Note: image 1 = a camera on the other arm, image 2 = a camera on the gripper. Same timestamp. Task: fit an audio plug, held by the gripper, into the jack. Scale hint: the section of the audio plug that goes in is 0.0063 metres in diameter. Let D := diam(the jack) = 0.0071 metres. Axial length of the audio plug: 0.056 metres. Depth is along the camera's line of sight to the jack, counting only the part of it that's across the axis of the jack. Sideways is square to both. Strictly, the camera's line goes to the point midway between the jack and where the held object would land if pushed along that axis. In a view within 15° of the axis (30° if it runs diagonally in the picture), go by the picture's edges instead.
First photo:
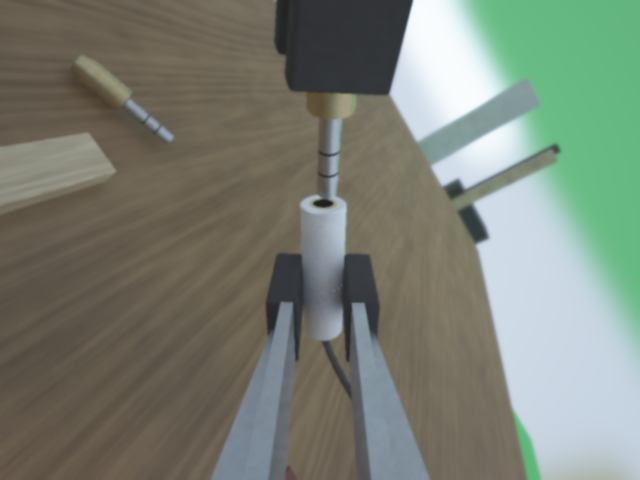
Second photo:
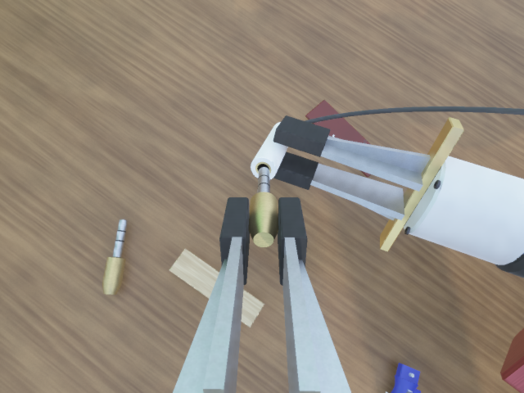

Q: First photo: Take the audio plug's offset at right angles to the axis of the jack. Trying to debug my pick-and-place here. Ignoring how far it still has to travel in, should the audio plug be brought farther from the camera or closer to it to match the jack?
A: Farther
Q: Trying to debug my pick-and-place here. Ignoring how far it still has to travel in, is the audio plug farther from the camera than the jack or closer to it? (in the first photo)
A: Closer
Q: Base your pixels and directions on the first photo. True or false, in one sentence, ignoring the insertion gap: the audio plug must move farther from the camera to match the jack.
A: True, it must move farther from the camera.
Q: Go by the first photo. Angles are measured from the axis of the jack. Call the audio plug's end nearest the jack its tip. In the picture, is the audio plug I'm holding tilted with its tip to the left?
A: Yes
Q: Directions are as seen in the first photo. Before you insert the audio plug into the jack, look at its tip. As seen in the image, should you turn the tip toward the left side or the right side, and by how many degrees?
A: The right side, 1.8 degrees
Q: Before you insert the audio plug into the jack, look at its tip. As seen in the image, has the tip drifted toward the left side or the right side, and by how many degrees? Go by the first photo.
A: The left side, 1.8 degrees
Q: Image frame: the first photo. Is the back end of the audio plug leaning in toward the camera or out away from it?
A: toward
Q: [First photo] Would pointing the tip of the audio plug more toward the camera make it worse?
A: No
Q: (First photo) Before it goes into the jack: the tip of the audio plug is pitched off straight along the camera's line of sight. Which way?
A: Away from the lens
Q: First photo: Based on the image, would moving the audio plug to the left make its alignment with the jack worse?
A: No
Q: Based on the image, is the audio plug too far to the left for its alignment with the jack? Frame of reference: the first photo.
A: No
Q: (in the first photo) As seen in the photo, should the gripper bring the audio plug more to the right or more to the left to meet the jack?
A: It should bring it more to the left.
